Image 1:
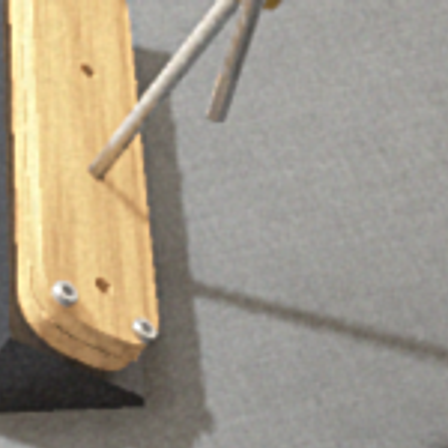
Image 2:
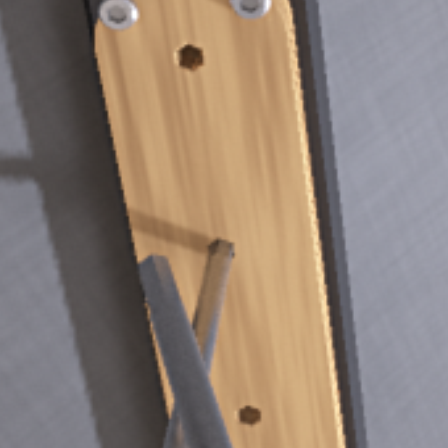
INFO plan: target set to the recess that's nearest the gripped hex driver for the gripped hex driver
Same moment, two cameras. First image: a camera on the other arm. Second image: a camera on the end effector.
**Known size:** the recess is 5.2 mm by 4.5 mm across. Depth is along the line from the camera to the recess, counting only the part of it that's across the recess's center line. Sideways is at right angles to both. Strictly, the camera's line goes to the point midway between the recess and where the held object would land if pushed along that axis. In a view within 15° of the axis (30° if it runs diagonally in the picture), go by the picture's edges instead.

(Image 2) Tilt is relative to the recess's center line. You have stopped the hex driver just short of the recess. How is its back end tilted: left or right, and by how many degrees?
Right, 21°

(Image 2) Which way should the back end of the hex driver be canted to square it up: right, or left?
It should be canted left.

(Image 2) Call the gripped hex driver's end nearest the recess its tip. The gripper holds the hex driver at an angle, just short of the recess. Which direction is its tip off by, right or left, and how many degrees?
Left, 21 degrees

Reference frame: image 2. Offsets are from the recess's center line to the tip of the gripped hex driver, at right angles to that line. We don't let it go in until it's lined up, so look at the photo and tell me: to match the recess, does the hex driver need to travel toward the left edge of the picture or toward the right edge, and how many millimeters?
Toward the left edge, 4.7 mm

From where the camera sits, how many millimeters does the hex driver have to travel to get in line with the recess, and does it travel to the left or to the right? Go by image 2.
4.7 mm, to the left

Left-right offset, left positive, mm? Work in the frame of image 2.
-4.7 mm

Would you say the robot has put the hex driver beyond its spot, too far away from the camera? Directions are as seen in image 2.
Yes

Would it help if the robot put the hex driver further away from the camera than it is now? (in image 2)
No

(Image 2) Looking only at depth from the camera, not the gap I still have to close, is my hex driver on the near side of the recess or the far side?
It's on the far side.
